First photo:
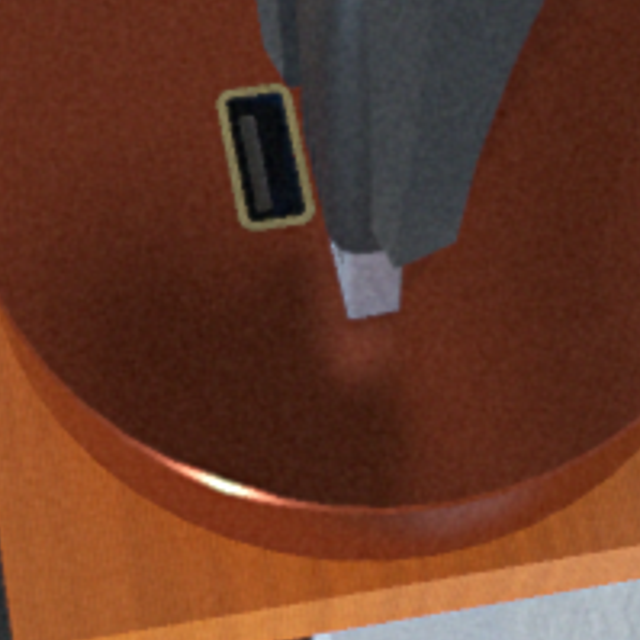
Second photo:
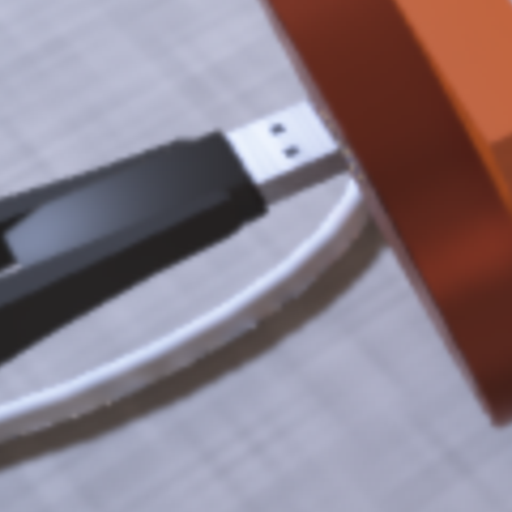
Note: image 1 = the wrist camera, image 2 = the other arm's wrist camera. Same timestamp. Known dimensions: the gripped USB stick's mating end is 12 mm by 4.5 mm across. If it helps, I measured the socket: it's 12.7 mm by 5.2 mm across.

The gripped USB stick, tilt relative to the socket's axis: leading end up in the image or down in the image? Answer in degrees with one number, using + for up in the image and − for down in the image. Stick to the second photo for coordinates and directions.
0
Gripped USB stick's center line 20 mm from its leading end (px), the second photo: (187, 196)
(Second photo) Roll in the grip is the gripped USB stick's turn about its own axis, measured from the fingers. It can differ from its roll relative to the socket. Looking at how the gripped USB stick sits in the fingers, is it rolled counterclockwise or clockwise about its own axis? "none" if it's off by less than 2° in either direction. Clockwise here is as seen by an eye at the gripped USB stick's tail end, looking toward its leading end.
Clockwise
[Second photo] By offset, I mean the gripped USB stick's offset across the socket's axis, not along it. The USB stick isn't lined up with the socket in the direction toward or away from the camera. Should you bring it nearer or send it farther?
Nearer
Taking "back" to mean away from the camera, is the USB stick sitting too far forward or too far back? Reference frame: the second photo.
too far back
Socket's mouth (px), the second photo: (345, 152)
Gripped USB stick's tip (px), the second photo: (329, 135)
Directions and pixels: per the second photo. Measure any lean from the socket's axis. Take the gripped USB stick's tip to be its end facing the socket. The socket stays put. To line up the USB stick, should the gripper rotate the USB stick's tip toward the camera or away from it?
Rotate the tip 3° toward the camera.
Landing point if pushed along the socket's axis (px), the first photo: (359, 258)
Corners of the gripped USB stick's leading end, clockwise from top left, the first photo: (320, 201), (370, 192), (400, 310), (349, 320)
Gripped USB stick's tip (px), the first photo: (360, 255)
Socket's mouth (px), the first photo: (265, 156)
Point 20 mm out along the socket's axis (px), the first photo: (263, 11)
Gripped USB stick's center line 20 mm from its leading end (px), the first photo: (360, 115)
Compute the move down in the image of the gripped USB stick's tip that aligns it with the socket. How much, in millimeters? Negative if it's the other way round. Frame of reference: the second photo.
3
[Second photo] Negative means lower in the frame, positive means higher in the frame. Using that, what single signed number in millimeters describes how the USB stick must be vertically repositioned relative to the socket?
-3 mm
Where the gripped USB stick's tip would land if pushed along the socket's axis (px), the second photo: (332, 133)
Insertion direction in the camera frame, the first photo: [-0.05, 0.28, 0.96]
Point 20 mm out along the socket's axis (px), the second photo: (198, 216)
